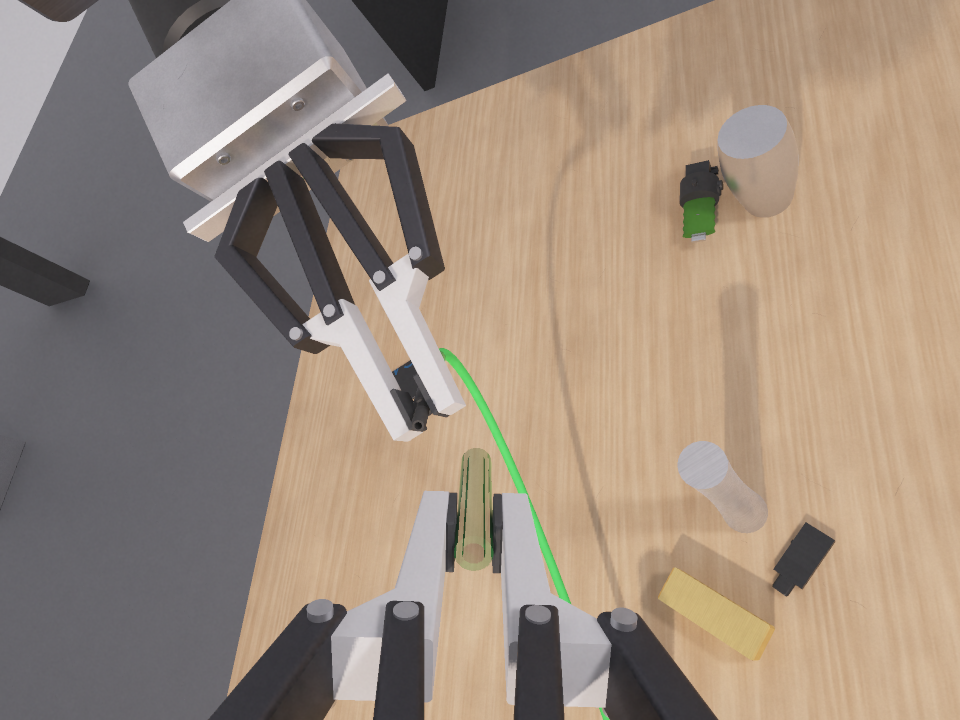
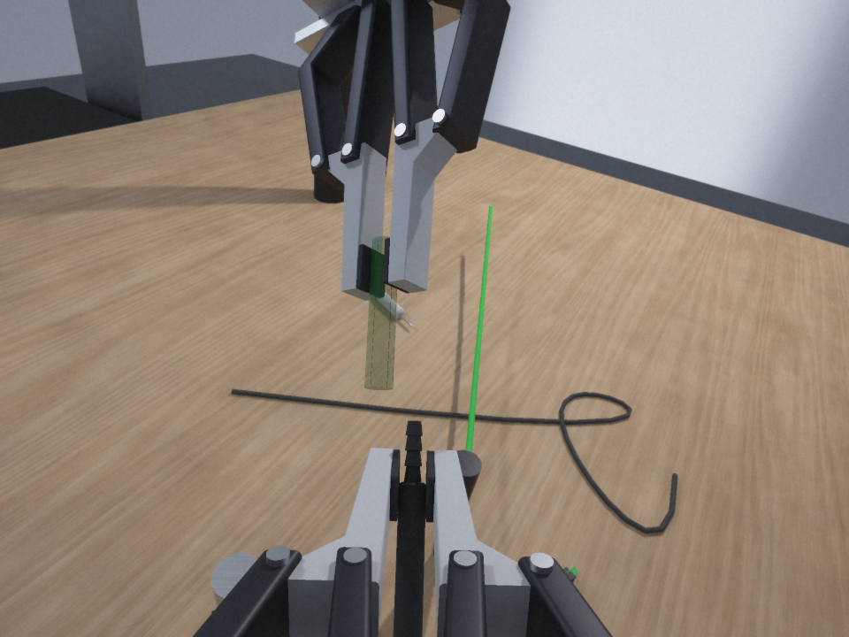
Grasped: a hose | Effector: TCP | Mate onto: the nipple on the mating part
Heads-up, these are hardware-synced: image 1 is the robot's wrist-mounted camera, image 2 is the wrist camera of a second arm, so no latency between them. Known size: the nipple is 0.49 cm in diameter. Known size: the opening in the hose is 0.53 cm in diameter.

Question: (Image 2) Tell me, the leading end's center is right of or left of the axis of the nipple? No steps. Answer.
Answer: left
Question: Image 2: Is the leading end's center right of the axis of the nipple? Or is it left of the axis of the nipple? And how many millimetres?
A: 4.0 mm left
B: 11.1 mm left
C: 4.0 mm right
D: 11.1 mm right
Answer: B
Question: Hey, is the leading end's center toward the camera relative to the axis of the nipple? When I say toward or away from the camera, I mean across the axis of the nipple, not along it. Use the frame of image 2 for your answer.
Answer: no
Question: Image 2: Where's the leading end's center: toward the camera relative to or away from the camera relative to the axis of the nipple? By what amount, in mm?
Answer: away, 16.5 mm
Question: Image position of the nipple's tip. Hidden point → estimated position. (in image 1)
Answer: (418, 425)
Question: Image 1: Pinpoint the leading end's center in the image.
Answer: (476, 461)
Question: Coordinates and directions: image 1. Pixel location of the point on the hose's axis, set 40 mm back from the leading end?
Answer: (474, 530)
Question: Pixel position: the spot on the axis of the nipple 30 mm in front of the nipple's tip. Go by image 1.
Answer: (407, 466)
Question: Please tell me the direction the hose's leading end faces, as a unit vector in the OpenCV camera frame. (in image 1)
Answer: [0.01, -0.26, 0.96]
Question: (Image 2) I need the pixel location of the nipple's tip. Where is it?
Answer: (414, 421)
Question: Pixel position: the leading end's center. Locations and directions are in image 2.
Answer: (378, 388)
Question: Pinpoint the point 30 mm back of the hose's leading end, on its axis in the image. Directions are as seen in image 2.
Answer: (383, 297)
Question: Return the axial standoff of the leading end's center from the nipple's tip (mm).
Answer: 10.9 mm
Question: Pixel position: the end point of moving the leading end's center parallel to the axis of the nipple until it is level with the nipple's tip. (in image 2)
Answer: (377, 423)
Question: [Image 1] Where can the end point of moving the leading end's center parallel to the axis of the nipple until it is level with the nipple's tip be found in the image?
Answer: (476, 446)
